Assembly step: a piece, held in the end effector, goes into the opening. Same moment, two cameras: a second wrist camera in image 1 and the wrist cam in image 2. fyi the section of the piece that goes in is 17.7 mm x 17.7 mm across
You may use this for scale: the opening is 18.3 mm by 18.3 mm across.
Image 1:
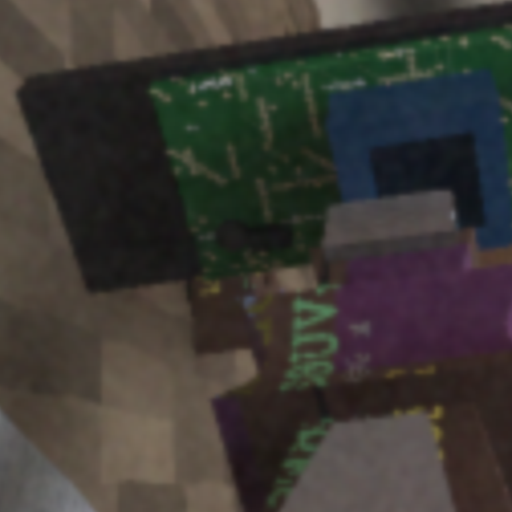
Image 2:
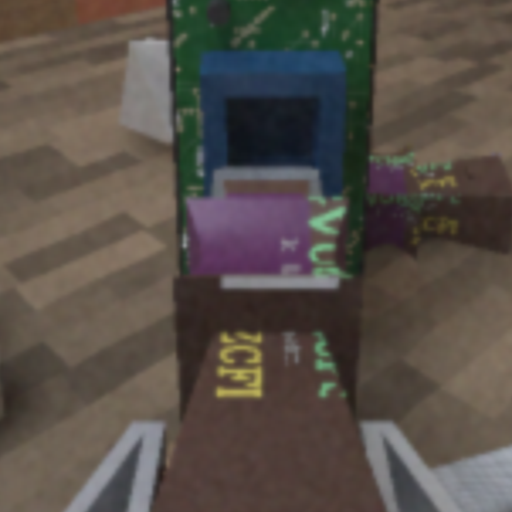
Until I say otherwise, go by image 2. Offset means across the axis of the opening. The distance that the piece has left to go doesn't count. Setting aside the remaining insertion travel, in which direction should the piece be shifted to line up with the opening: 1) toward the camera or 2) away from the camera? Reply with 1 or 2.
1

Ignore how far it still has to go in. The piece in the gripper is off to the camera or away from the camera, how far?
Away from the camera, 4.6 mm.

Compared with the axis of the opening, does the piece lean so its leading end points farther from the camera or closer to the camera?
Closer

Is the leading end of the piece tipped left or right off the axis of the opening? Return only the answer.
Right

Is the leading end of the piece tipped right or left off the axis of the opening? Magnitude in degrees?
Right, 2°
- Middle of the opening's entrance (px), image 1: [425, 188]
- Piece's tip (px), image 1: [399, 234]
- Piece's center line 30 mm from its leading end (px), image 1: [398, 367]
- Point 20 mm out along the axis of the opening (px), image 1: [434, 258]
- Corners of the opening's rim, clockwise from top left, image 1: [362, 149], [473, 131], [486, 226], [380, 242]
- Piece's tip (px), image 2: [266, 200]
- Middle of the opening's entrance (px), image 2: [273, 139]
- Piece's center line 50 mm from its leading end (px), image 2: [267, 421]
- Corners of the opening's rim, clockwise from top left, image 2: [225, 97], [320, 95], [318, 180], [227, 181]
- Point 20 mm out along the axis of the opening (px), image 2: [278, 189]
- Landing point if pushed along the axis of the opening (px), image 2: [263, 161]
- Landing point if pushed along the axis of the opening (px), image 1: [395, 183]

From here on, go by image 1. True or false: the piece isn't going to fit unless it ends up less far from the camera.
False

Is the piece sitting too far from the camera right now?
No

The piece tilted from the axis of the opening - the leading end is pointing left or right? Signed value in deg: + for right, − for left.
2

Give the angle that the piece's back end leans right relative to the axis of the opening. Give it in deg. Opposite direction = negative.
-2
